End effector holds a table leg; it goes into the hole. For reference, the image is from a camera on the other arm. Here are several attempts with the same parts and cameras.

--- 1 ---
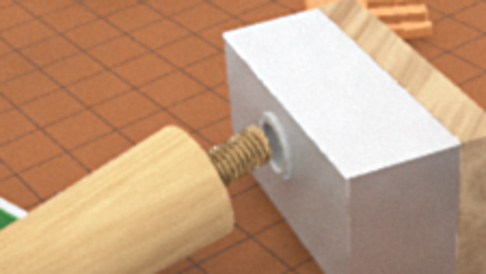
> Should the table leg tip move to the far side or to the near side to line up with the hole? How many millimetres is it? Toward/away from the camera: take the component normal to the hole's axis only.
1.1 mm to the far side
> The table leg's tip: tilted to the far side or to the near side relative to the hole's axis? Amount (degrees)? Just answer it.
7 degrees to the far side
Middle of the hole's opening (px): (272, 147)
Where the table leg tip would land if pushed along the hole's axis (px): (271, 140)
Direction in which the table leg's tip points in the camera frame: [0.82, -0.48, 0.32]

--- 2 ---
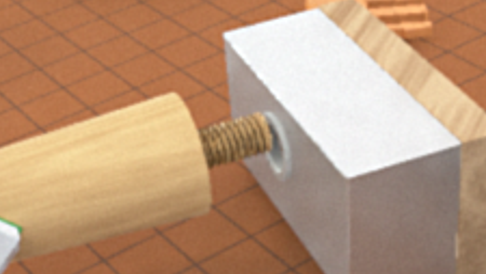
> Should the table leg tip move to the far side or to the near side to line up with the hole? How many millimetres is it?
8.3 mm to the far side
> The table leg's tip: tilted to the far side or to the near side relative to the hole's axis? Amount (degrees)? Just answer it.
0 degrees
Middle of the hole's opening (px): (272, 147)
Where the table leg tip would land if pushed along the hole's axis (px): (277, 128)
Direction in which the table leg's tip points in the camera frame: [0.94, -0.28, 0.21]

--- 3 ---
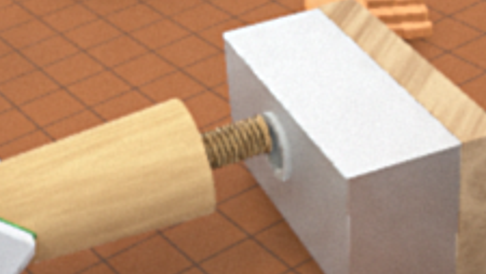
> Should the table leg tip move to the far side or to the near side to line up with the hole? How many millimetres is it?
2.5 mm to the near side
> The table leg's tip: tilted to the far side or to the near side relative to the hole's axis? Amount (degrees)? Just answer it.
0 degrees
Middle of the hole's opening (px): (272, 147)
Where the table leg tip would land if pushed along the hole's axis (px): (265, 133)
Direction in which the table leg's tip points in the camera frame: [0.93, -0.31, 0.21]
